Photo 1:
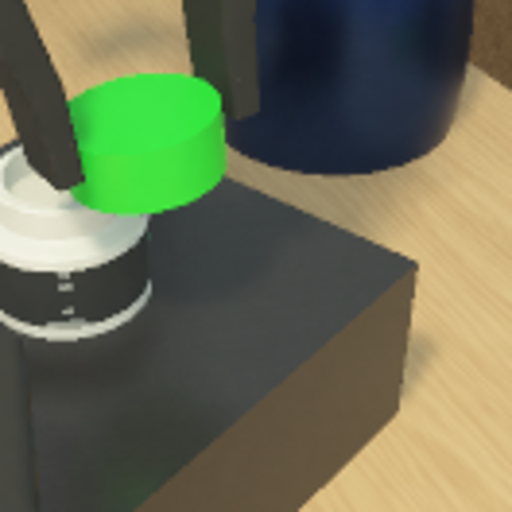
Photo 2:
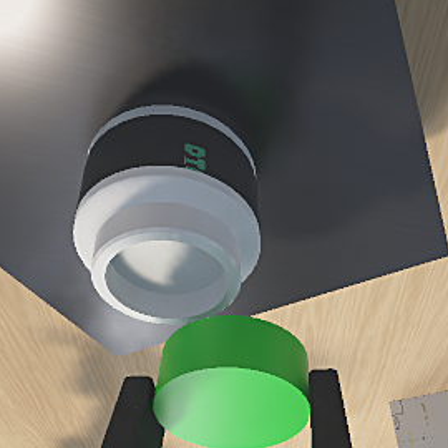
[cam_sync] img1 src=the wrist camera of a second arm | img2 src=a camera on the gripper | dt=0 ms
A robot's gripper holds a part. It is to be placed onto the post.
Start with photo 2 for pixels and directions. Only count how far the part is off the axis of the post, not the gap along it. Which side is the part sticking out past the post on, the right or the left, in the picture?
right

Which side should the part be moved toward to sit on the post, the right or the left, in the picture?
left

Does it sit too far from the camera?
Yes.

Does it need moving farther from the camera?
No.

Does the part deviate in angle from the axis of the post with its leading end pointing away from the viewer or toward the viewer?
Away

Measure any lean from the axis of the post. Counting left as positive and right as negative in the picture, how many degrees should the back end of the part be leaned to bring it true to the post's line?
-4.7°

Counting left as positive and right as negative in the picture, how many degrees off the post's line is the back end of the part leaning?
4.7°
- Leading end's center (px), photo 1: (146, 170)
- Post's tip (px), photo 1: (57, 171)
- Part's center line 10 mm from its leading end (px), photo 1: (140, 135)
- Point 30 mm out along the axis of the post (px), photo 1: (47, 73)
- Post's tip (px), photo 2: (167, 283)
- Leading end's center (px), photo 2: (235, 362)
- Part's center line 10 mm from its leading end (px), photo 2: (233, 392)
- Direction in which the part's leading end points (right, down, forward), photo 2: [-0.01, -0.78, 0.63]
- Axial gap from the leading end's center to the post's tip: 10 mm
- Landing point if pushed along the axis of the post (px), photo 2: (234, 334)
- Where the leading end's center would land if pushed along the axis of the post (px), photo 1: (147, 201)

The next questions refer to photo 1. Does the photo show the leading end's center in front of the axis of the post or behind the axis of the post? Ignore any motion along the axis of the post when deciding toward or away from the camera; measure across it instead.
In front

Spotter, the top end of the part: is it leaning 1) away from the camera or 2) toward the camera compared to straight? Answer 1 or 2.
1

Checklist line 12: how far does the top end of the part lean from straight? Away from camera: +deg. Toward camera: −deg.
3.3°

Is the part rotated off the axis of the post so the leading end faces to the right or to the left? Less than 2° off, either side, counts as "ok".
Right

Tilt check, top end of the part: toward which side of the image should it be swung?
Right
